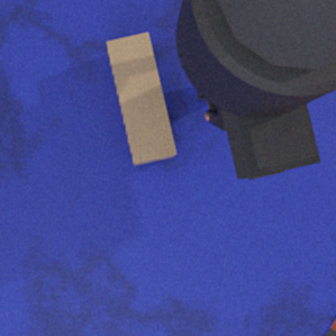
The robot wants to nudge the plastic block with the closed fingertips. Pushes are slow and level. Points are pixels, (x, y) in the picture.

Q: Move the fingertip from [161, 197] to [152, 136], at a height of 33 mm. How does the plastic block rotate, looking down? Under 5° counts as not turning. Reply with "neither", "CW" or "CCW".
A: neither
